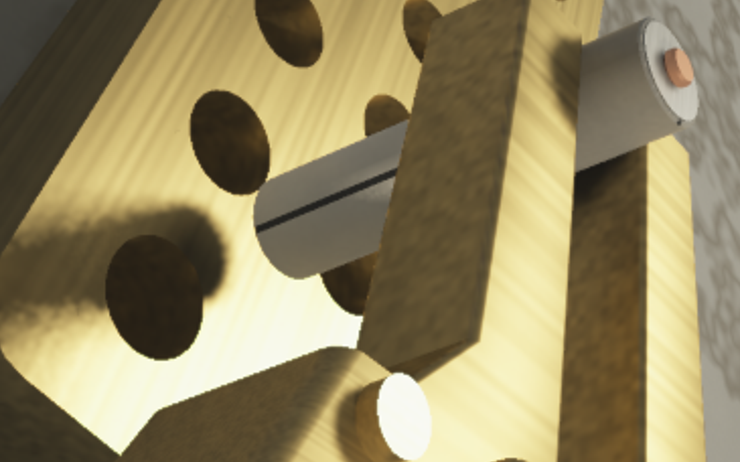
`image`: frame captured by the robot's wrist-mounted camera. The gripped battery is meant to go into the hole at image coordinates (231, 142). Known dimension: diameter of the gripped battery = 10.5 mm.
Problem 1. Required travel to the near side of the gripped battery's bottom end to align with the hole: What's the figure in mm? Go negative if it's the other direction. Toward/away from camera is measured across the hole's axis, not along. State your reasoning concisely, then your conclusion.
Tip at [287, 228], hole at [231, 142]
Gap along the axis ≈ 5.6 mm
Pushed straight in, it lands at [244, 246]
Its miss has a component of 26.9 px to the near side
Scale that way ≈ 6.66 px/mm
Offset = 26.9 / 6.66 = 4.0 mm
Answer: -4.0
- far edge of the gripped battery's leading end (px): [316, 214]
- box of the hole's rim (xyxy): [189, 89, 270, 195]
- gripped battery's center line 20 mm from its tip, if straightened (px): [452, 160]
